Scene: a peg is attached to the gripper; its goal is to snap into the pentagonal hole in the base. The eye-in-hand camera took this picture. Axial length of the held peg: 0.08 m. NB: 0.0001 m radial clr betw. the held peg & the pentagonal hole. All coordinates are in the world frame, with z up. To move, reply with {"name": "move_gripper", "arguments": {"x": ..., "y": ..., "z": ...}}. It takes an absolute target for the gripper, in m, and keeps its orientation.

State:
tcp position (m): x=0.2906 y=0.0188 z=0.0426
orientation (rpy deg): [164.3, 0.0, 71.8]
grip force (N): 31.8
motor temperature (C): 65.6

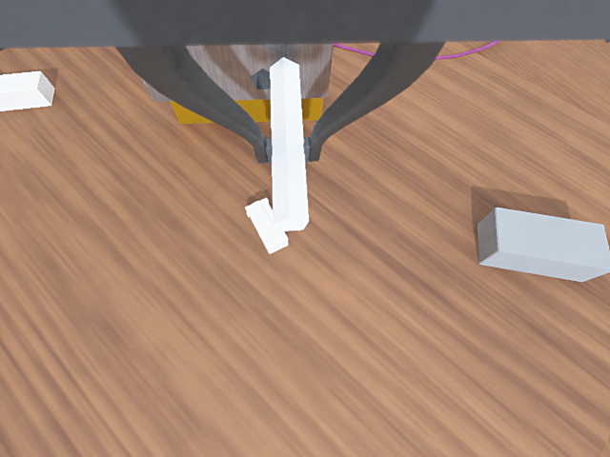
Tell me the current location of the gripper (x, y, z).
x=0.2906 y=0.0188 z=0.0426
